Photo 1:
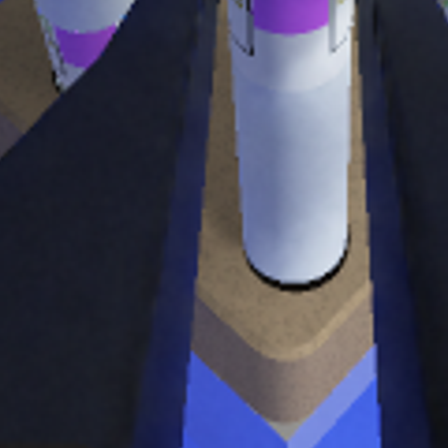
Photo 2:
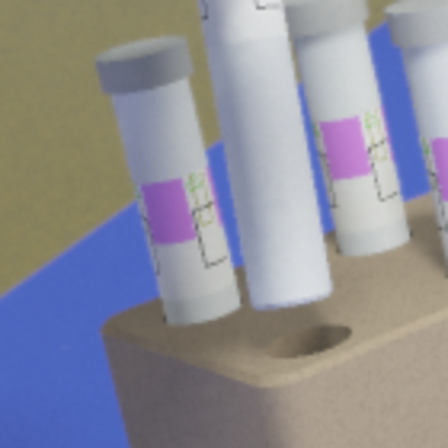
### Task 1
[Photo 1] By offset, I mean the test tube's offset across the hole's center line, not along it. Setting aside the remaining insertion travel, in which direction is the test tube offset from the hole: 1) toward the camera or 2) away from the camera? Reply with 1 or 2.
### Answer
1

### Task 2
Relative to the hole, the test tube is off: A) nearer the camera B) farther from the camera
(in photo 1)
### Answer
A

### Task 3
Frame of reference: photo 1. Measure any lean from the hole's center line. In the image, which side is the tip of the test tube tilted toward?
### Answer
Right

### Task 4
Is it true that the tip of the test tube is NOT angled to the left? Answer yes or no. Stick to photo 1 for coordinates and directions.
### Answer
yes

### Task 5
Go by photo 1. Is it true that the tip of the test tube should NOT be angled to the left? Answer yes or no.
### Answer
no

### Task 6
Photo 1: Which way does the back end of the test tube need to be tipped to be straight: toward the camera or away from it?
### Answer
The back end needs to be tipped toward the camera.

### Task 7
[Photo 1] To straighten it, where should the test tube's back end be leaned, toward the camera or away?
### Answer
It should be leaned toward the camera.

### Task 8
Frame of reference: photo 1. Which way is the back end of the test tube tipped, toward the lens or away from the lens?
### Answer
Away from the lens
